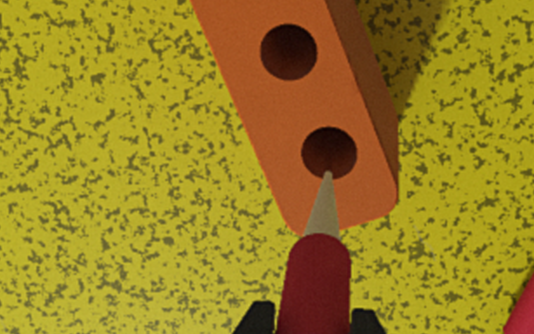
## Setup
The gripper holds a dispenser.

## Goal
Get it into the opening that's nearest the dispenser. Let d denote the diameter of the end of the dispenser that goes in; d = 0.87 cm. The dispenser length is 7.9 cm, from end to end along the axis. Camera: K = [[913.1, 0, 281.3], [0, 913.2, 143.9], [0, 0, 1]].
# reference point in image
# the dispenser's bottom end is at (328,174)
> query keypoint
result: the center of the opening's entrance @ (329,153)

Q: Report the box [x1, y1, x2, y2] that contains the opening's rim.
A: [301, 126, 357, 179]

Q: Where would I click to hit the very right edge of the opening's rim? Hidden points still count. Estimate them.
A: (357,158)

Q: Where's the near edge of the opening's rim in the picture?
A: (334,127)

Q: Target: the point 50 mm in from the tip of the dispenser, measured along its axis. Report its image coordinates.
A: (317,276)

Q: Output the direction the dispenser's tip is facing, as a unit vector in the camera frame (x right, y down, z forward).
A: [0.08, -0.32, 0.94]

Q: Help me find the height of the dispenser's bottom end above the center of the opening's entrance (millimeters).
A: 11 mm

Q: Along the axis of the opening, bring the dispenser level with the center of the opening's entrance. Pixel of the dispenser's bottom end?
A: (331,158)

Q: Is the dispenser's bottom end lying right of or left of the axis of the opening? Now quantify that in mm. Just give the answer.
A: right, 1 mm

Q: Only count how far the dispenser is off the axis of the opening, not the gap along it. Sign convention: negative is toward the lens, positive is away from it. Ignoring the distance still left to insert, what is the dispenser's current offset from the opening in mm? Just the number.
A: 1

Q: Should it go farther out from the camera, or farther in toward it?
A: Farther in toward the camera, 1 mm.

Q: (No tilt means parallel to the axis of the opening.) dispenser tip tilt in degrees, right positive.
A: -2
